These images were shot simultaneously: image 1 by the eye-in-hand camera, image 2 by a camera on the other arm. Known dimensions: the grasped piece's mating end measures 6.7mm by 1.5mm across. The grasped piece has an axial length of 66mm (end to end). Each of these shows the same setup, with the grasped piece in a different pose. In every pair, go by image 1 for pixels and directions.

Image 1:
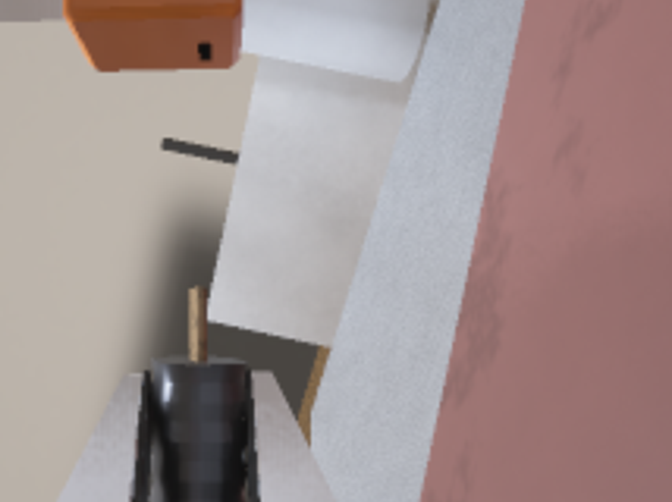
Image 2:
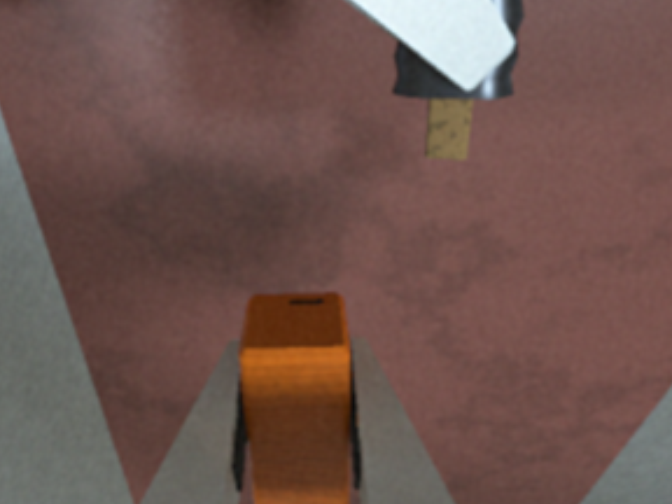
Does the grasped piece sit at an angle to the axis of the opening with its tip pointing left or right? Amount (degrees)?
Right, 1°
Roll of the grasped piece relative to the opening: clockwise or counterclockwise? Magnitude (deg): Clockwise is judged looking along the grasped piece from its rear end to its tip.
Clockwise, 14°
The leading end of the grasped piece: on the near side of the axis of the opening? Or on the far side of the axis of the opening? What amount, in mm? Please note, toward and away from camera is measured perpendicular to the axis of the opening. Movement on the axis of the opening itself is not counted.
Far side, 23.8 mm
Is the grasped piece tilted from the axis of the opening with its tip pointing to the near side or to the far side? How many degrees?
0°
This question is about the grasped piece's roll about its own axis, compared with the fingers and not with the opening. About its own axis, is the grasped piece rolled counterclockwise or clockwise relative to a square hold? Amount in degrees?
Clockwise, 14°
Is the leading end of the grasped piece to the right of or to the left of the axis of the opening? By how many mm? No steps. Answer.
Left, 1.6 mm
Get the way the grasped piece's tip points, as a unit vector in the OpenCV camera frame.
[0.00, -1.00, 0.10]

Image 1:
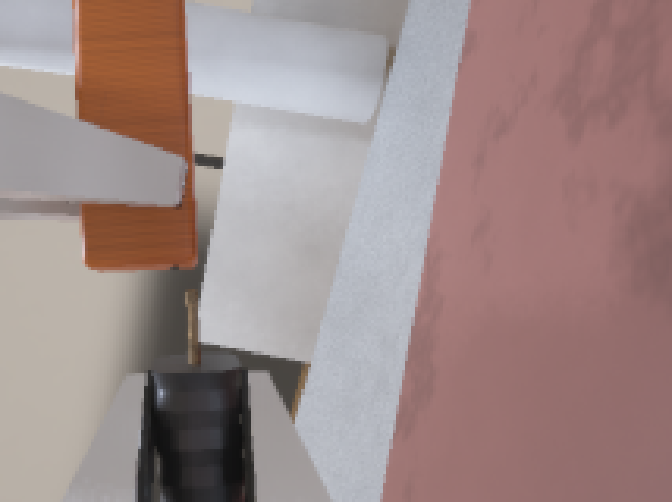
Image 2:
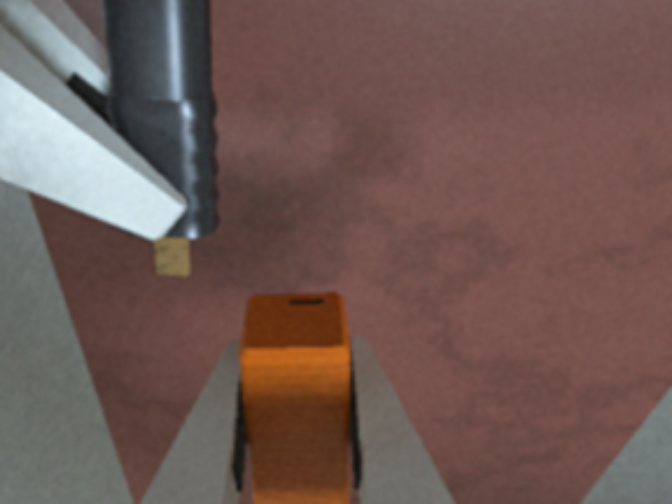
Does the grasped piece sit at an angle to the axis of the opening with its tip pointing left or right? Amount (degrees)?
0°
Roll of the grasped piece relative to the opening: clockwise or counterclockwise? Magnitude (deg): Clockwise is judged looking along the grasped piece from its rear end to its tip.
Clockwise, 3°
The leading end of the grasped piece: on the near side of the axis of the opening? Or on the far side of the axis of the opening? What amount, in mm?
Near side, 26.0 mm
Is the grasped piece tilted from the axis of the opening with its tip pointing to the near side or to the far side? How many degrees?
Near side, 5°
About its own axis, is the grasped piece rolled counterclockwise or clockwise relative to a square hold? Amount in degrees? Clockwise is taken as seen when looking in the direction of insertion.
Clockwise, 3°
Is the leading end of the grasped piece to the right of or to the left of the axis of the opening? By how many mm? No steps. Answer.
Right, 2.7 mm
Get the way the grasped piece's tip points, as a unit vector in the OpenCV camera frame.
[-0.05, -1.00, 0.00]

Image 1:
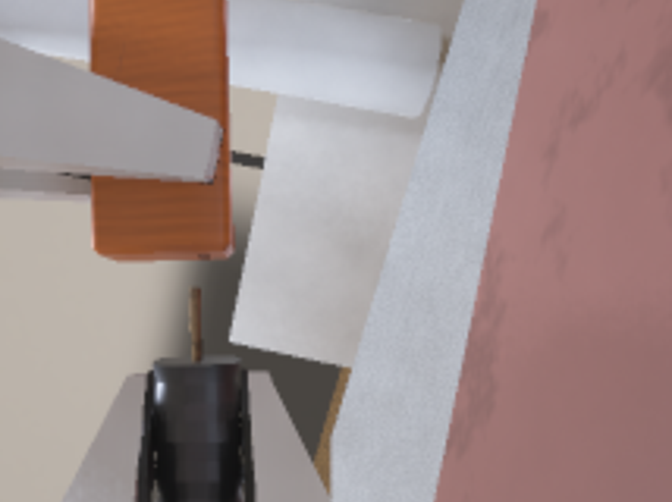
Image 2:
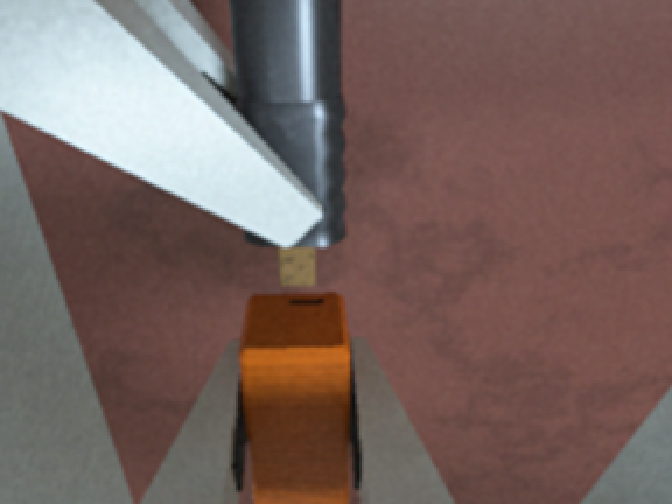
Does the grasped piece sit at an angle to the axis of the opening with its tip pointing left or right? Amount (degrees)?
0°
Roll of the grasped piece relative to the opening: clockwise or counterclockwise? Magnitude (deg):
Clockwise, 2°
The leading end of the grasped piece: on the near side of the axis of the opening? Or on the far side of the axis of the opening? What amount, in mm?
Near side, 1.4 mm
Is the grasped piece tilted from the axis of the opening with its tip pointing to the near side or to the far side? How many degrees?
0°
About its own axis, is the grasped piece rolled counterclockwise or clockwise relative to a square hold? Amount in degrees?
0°
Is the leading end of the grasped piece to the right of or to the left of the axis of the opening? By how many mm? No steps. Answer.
Left, 1.5 mm
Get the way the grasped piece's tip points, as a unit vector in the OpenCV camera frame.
[-0.02, -1.00, 0.09]

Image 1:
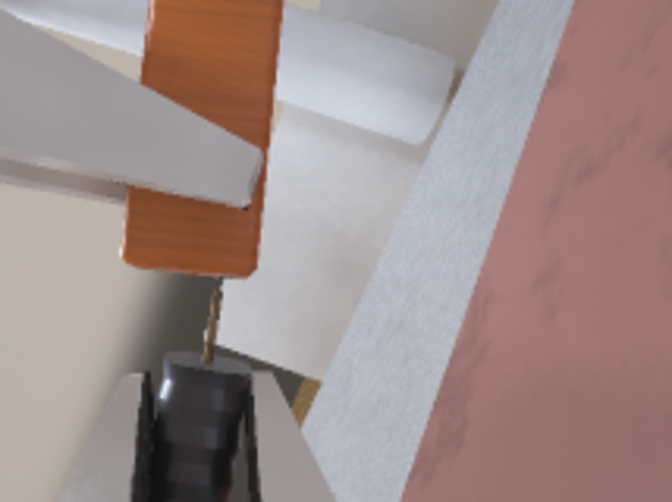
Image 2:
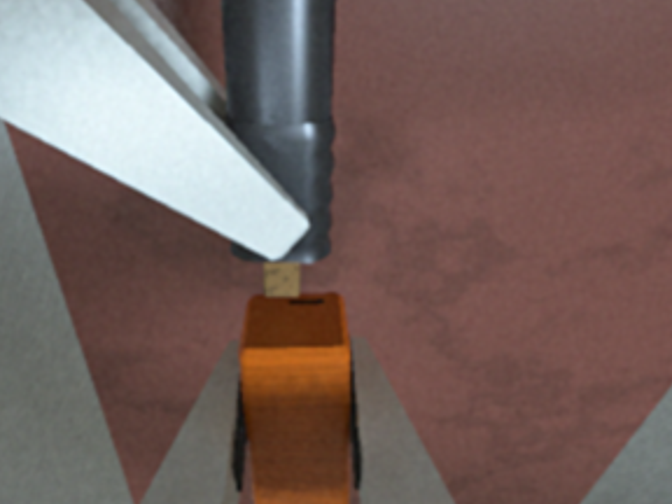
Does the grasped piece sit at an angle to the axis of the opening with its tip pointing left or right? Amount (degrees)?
Right, 3°
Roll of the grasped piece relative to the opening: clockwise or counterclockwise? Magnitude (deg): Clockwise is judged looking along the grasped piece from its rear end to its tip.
0°
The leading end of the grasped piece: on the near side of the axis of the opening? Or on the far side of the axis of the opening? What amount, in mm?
Near side, 4.6 mm
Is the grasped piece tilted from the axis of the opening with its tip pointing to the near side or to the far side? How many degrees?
Near side, 3°
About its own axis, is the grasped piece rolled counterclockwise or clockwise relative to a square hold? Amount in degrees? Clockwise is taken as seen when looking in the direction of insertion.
0°
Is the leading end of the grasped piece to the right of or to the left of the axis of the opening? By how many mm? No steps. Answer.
Left, 0.8 mm
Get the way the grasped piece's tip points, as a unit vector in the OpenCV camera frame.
[0.16, -0.99, 0.04]

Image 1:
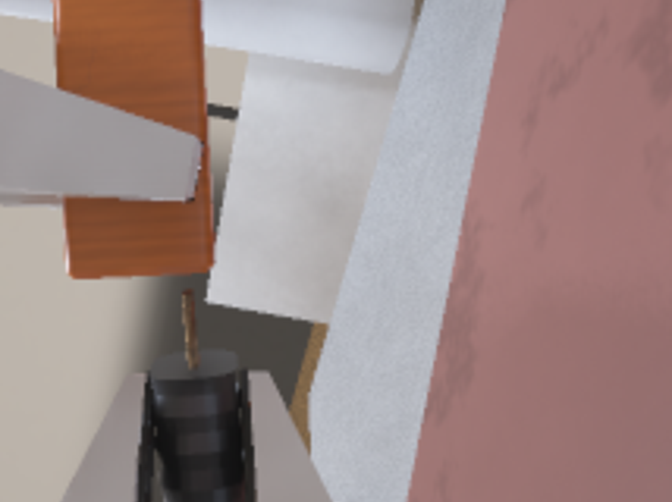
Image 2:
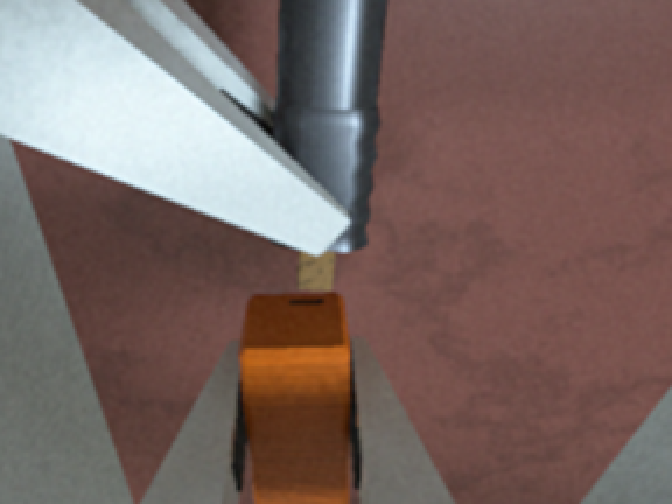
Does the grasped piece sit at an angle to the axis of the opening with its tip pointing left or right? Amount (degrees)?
Left, 2°
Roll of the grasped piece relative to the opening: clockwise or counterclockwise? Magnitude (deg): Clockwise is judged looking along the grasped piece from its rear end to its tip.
0°
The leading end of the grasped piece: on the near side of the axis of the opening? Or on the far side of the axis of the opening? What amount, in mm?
Far side, 1.6 mm
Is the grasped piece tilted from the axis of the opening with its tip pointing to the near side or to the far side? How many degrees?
Near side, 5°
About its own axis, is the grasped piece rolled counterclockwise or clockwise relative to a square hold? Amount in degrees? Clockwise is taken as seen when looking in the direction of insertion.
0°
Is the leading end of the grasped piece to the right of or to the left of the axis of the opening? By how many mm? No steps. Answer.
Right, 0.1 mm
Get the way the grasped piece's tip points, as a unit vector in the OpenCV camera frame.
[-0.09, -0.99, -0.06]

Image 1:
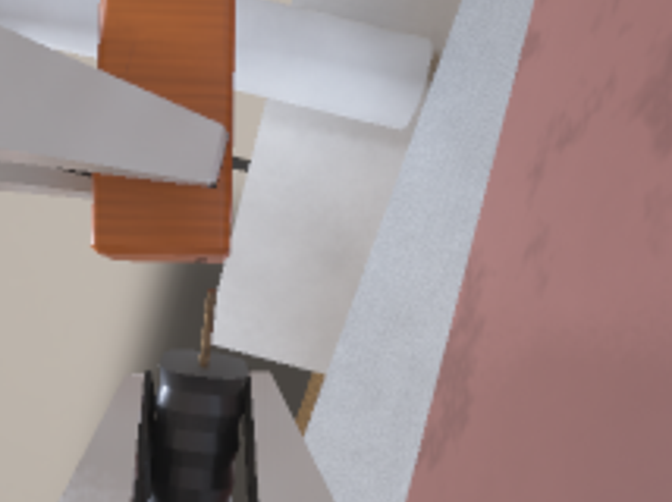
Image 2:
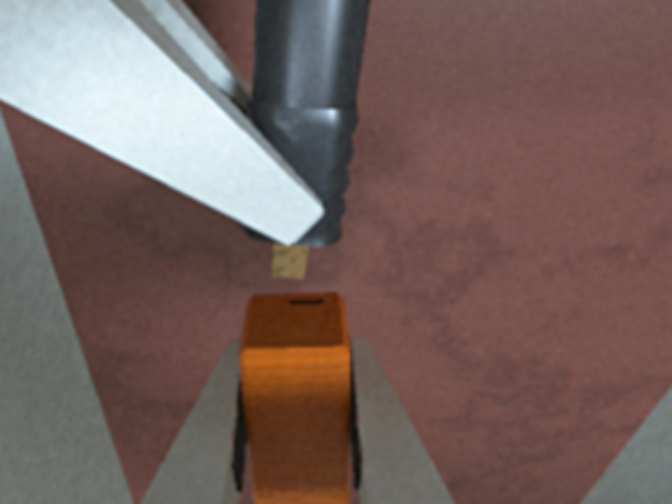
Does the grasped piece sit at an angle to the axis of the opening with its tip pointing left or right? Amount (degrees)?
Right, 5°
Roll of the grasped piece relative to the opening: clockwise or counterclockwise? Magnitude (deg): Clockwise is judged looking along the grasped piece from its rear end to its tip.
0°
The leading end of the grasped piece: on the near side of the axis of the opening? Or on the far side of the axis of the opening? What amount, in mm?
Near side, 3.6 mm
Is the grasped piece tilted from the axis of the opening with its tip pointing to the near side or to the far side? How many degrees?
Near side, 7°
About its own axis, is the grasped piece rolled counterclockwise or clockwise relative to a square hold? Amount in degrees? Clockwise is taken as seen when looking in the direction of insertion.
Counterclockwise, 1°
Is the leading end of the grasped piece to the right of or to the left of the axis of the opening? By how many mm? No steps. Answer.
Right, 1.8 mm
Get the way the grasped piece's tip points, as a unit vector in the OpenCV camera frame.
[0.11, -0.99, -0.04]
